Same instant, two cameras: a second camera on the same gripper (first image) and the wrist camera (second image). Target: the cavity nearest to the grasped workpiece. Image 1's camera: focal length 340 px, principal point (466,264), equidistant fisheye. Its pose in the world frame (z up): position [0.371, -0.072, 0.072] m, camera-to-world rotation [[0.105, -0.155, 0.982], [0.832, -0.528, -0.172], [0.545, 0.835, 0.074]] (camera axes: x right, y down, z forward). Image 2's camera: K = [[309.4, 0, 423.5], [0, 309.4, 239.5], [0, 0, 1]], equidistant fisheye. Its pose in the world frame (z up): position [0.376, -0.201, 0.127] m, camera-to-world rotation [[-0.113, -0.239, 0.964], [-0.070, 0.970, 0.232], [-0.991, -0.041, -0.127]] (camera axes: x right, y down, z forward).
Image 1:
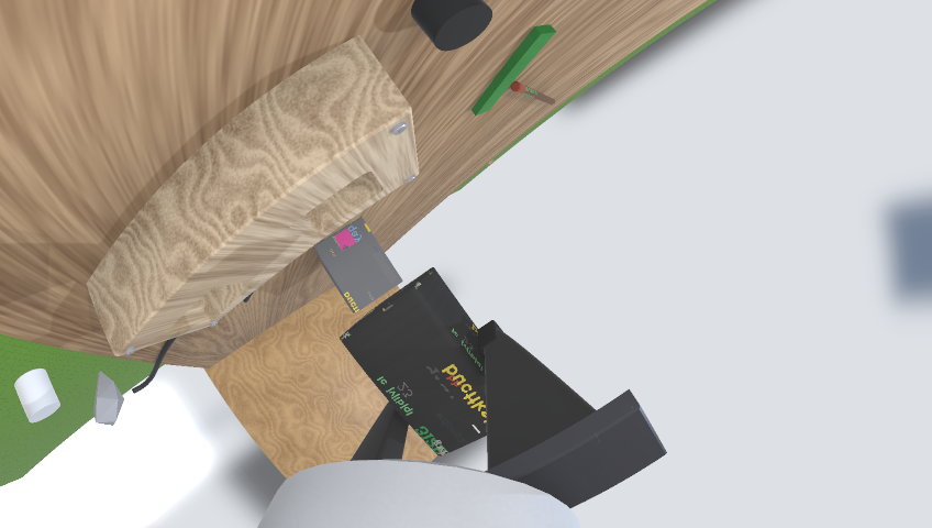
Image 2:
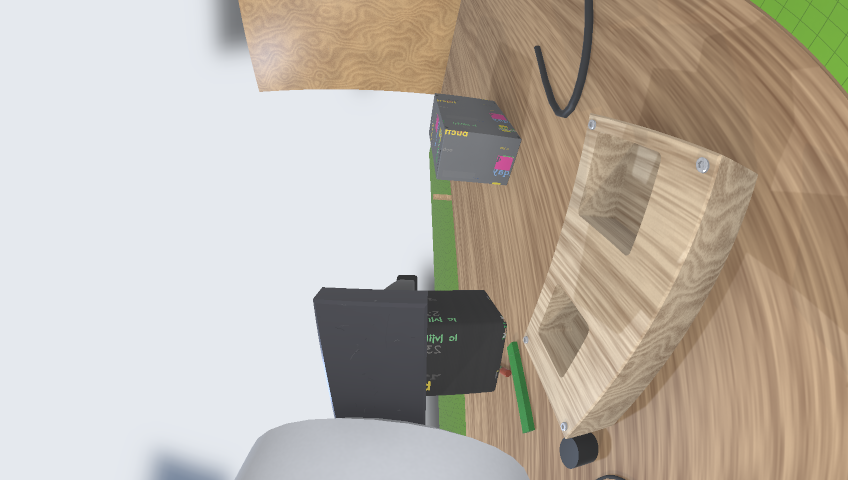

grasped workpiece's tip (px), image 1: (388,300)
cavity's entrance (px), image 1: (340,206)
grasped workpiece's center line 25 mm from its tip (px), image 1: (426,350)
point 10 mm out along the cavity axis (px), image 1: (352,226)
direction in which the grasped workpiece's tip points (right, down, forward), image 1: [-0.57, -0.82, -0.09]
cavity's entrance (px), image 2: (560,330)
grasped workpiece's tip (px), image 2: (489,339)
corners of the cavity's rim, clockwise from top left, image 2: (557,281), (590,328), (561,380), (537,332)
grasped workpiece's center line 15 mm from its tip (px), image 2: (458,340)
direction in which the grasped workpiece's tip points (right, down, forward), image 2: [1.00, 0.02, 0.10]
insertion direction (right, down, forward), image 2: [0.99, 0.04, 0.13]
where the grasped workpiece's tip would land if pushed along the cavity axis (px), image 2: (566,333)
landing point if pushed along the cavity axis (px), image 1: (331,209)
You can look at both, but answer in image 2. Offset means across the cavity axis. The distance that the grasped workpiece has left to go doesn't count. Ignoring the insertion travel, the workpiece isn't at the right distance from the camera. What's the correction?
Move it farther from the camera.
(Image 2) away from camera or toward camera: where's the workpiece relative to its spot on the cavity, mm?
toward camera, 6 mm
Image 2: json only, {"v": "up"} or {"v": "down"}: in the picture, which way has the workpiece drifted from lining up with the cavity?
{"v": "down"}
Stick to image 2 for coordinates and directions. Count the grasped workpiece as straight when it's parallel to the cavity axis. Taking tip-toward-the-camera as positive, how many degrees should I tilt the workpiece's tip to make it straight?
-2 degrees
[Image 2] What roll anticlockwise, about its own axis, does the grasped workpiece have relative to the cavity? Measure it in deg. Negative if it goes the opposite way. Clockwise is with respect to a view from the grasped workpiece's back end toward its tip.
14
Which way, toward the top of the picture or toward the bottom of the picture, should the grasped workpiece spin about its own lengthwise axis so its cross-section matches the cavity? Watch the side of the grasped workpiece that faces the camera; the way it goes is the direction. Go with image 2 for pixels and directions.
down
